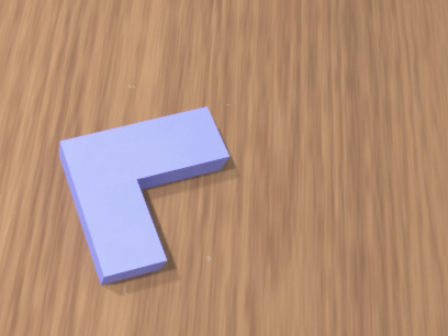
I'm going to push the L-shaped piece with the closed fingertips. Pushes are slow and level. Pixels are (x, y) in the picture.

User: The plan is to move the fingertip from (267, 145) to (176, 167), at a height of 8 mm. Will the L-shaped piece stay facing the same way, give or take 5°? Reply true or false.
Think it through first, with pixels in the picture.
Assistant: In the picture, it goes mostly left.
The center of mass is at (134, 181).
The push's line passes through the center of mass.
Pushing left, through the center of mass, slides it with almost no turn.
Answer: true
